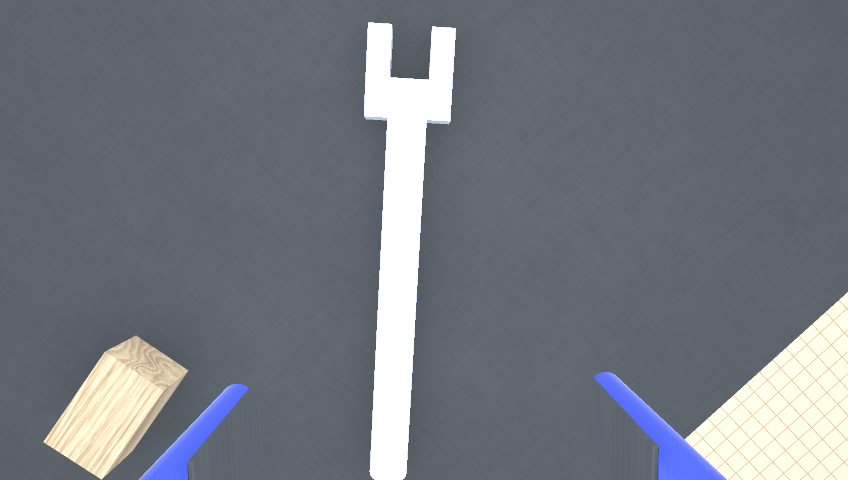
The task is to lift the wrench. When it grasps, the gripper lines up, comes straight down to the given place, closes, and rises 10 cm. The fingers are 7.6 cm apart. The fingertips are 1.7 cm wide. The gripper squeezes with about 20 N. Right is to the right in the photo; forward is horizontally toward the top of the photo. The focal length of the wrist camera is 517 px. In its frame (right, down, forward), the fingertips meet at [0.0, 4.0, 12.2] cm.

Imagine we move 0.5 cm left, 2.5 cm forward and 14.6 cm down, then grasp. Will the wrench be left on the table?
No.

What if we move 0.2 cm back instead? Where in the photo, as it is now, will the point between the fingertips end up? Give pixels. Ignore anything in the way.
[422, 417]

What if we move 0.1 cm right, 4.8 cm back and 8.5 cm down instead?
[421, 435]

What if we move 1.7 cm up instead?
[423, 445]

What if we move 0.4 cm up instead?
[423, 417]
